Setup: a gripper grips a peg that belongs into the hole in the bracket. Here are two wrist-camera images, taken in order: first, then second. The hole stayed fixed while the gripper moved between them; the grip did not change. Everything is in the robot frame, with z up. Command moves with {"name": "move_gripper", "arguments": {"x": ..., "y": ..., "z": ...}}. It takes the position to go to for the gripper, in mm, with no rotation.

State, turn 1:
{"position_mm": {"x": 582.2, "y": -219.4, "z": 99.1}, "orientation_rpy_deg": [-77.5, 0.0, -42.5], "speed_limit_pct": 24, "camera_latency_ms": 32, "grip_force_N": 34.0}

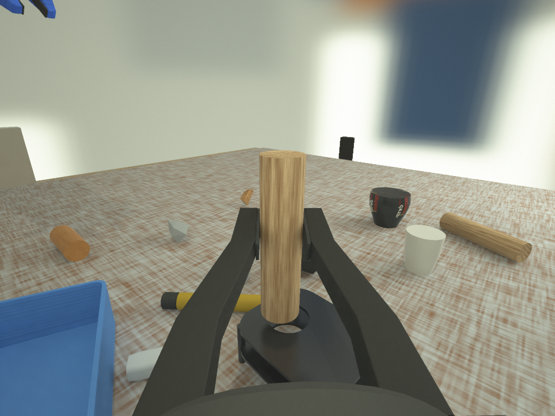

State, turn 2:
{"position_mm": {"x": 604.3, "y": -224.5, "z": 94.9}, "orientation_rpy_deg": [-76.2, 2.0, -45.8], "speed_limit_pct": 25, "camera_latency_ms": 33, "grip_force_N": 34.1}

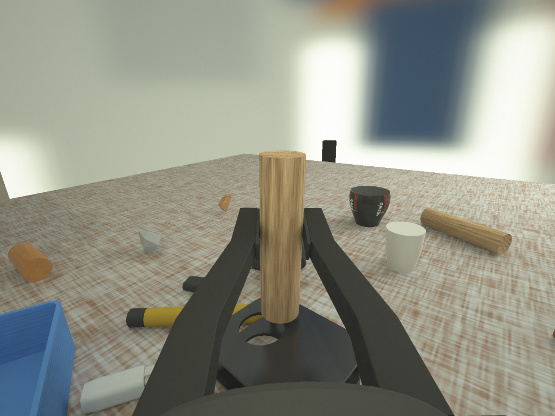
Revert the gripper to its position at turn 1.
{"name": "move_gripper", "arguments": {"x": 582.2, "y": -219.4, "z": 99.1}}

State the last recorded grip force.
34.1 N
